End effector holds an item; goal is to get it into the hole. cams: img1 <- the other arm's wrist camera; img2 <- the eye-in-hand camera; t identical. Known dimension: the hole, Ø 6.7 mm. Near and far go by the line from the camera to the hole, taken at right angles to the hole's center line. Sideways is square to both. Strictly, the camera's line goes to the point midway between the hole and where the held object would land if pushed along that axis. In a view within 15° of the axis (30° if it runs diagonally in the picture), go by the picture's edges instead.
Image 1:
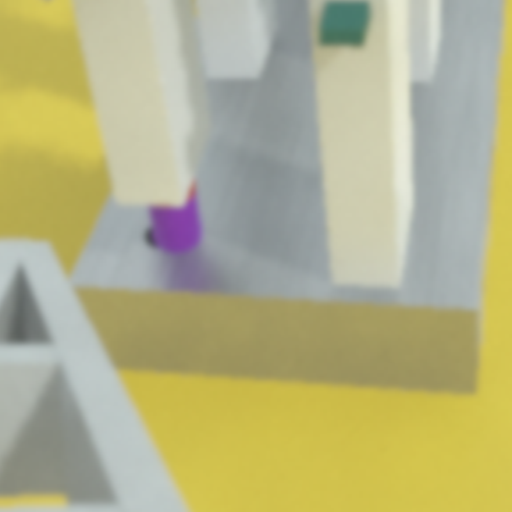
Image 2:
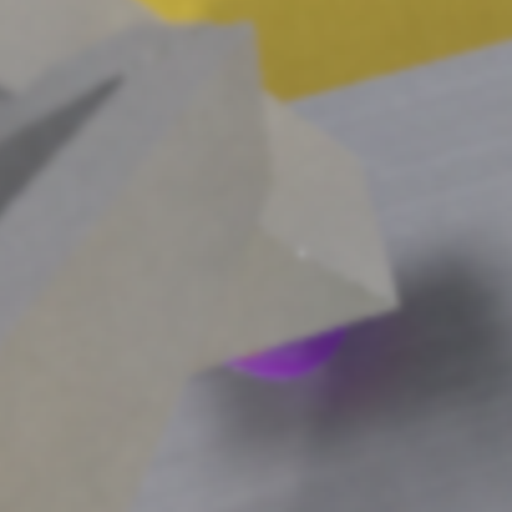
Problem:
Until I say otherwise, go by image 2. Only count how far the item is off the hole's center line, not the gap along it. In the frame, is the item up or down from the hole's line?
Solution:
It's down from the line in the frame.
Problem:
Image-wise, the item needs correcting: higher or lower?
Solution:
Higher
